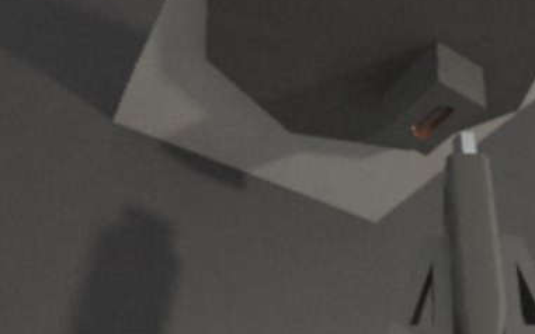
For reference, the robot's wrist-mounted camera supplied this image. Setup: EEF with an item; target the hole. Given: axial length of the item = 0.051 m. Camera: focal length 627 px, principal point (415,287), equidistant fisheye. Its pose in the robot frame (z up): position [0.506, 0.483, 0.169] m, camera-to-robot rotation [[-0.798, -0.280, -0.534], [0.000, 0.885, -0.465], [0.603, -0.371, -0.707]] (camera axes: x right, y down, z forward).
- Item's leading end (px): (461,152)
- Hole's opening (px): (432,121)
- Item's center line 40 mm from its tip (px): (475,308)
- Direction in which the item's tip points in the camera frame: [-0.03, -0.87, 0.50]
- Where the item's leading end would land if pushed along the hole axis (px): (457,84)
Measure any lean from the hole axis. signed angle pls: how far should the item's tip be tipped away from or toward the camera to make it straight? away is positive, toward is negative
-2°
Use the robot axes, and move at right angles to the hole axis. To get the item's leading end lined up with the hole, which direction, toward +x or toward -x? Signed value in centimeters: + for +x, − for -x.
-0.35
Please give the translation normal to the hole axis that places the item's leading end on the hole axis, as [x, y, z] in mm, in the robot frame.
[-3.5, 0.0, -14.6]
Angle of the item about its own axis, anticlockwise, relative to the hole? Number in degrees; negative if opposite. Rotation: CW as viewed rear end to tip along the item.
37
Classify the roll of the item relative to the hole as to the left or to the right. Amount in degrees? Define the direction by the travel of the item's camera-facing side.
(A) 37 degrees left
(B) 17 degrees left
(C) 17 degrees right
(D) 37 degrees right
A
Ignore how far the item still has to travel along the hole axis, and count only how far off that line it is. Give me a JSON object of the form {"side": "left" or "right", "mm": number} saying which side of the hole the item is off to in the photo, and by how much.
{"side": "right", "mm": 6.9}
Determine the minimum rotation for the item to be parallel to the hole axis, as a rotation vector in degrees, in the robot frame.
[-3, 0, 0]
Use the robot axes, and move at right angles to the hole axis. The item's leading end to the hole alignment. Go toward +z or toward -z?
-z
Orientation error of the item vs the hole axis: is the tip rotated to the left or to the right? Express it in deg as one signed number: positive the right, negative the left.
-2
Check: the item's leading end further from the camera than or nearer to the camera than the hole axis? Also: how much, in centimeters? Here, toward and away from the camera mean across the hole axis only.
Nearer, 1.33 cm
